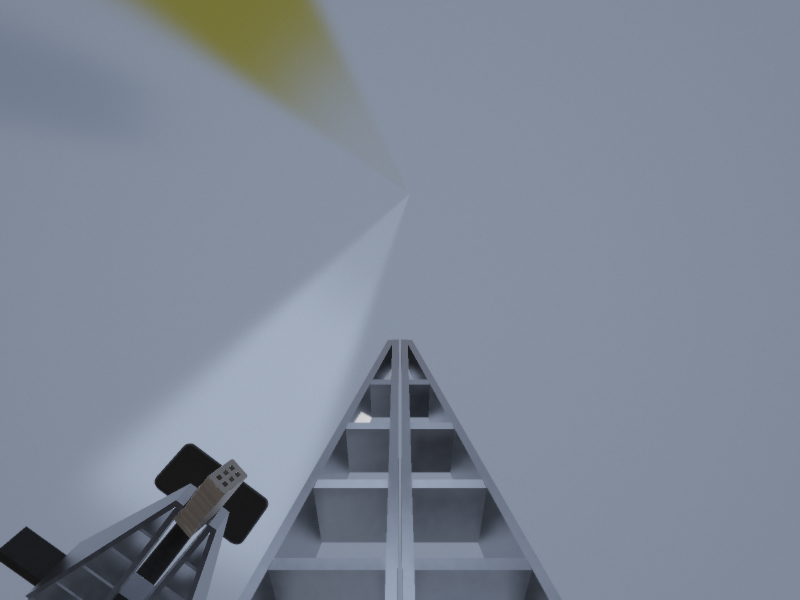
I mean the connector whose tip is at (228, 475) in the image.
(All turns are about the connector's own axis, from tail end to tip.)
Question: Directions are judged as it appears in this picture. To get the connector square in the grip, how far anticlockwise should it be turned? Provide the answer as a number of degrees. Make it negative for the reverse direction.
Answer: 13

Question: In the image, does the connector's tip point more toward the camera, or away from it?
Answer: toward

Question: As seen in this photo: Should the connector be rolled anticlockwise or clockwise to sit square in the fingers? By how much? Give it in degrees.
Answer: 13 degrees anticlockwise
